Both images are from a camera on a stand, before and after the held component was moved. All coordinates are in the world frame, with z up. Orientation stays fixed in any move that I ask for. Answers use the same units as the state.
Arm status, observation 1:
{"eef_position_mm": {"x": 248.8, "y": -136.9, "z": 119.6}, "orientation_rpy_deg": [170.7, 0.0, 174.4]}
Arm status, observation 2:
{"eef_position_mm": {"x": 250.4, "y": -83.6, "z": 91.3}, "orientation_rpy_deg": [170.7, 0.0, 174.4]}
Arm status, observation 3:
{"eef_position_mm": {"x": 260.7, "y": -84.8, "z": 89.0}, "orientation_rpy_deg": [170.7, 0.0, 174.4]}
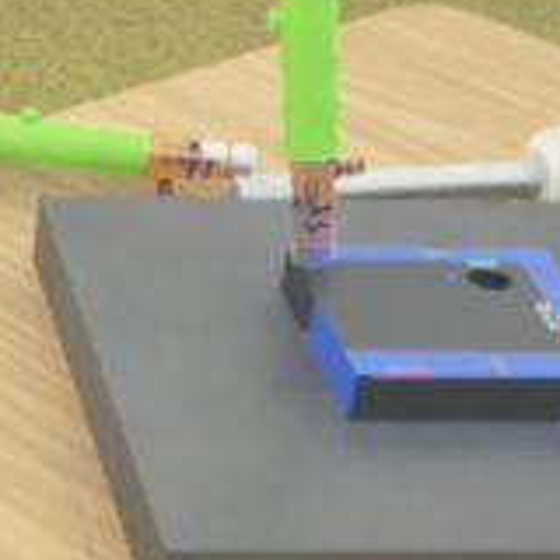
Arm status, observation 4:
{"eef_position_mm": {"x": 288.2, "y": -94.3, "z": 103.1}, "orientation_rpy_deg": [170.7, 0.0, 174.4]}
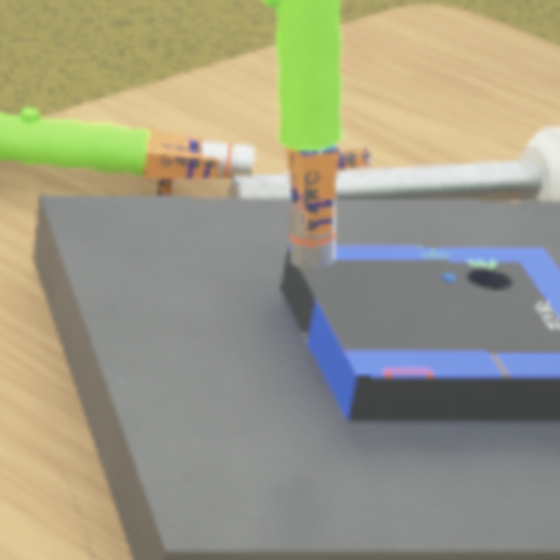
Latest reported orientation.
[170.7, 0.0, 174.4]

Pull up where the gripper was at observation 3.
{"x": 260.7, "y": -84.8, "z": 89.0}
